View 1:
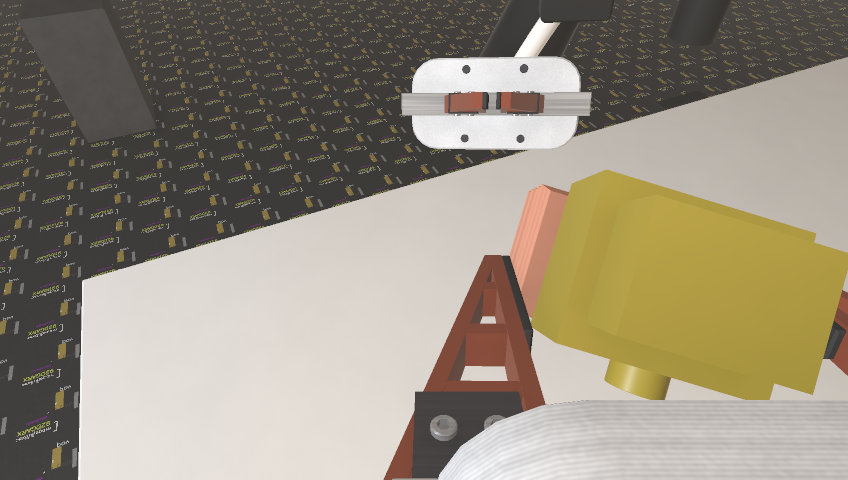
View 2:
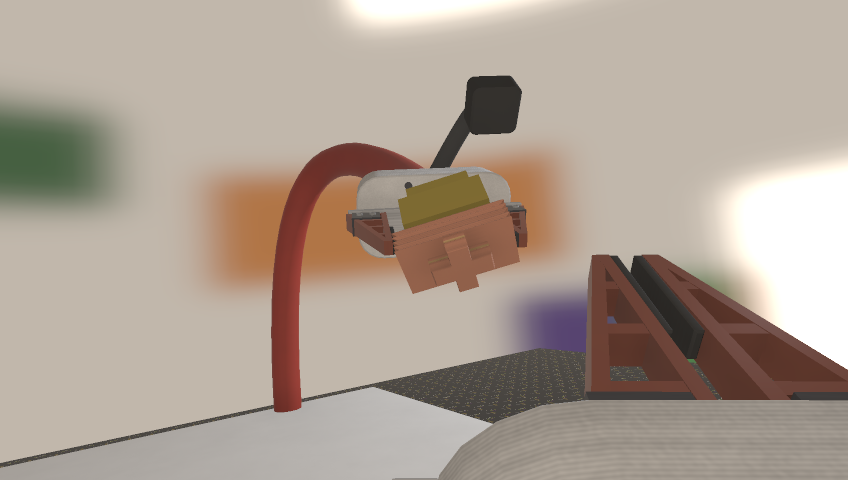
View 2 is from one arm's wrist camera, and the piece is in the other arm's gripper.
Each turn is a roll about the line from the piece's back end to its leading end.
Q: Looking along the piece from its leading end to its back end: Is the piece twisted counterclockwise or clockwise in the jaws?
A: Counterclockwise
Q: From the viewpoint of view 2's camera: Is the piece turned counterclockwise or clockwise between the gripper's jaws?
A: Counterclockwise
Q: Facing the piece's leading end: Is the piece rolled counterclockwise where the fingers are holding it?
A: Yes
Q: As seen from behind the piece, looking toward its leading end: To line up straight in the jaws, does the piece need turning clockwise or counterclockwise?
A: Counterclockwise
